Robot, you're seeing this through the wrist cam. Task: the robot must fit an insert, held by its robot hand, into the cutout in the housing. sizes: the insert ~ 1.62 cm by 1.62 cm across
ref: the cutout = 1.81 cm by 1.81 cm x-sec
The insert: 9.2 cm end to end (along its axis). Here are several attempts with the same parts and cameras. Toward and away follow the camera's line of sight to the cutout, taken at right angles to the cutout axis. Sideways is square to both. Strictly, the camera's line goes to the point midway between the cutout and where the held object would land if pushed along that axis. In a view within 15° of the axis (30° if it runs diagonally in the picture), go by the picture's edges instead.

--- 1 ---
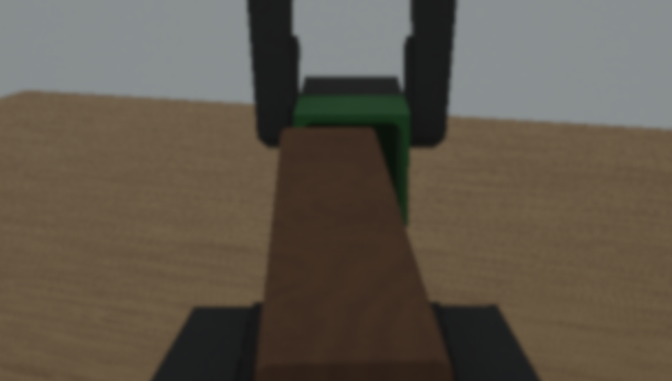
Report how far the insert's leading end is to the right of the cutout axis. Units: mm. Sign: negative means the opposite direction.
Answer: -4

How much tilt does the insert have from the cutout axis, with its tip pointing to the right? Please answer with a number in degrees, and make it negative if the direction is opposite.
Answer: -2
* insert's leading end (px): (328, 174)
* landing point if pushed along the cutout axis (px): (329, 162)
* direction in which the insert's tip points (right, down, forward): [-0.08, -0.14, 0.99]

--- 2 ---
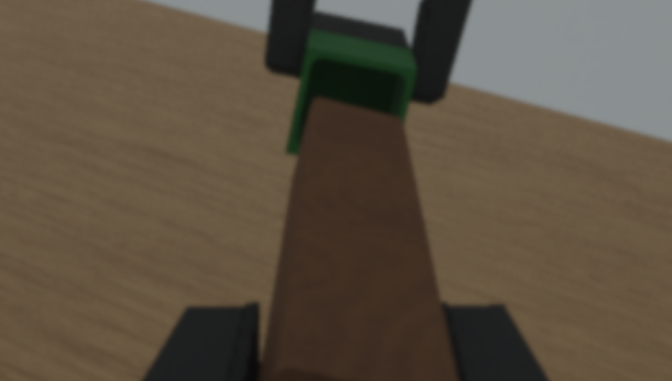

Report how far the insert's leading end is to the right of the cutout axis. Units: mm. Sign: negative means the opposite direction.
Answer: -1

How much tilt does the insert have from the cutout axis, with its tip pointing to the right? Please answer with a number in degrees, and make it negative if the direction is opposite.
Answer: 0
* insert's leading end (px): (347, 151)
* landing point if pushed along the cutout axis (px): (347, 127)
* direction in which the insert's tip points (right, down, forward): [-0.04, -0.20, 0.98]

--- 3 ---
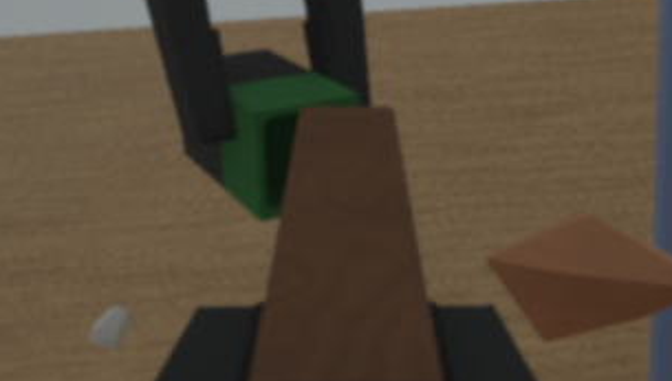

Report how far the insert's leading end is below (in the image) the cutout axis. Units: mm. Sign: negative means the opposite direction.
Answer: -4

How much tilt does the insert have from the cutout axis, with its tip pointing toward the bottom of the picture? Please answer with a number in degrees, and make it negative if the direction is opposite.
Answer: -15
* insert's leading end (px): (347, 152)
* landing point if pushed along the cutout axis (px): (313, 131)
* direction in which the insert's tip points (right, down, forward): [-0.03, -0.19, 0.98]

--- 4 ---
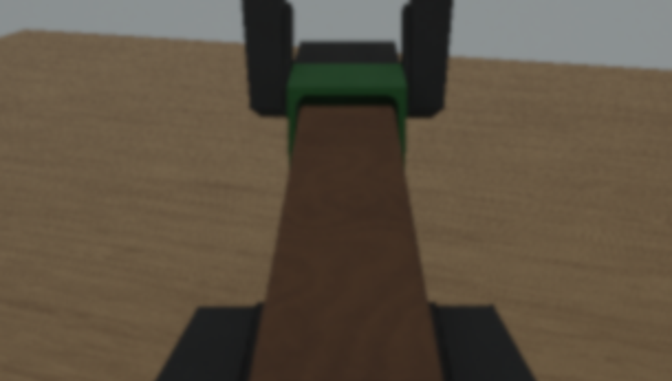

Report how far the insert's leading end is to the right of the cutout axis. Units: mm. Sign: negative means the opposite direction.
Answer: 0

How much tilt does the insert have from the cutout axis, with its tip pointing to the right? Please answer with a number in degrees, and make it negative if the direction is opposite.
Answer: 0
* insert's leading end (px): (347, 152)
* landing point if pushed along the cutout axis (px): (347, 144)
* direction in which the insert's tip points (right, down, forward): [-0.03, -0.19, 0.98]
